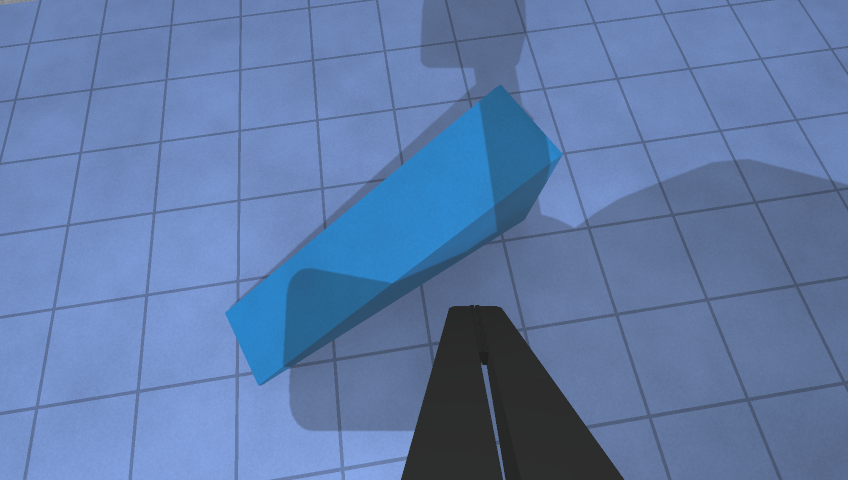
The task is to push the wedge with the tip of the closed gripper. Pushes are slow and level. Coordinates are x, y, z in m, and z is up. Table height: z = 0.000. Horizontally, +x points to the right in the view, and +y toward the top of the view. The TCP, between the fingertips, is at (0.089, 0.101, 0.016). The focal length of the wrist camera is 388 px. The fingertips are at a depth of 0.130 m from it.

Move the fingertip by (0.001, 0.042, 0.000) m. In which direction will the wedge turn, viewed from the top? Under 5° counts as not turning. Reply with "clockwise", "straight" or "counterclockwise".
counterclockwise

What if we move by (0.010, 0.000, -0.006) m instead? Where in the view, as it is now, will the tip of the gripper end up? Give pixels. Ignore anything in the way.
(502, 314)
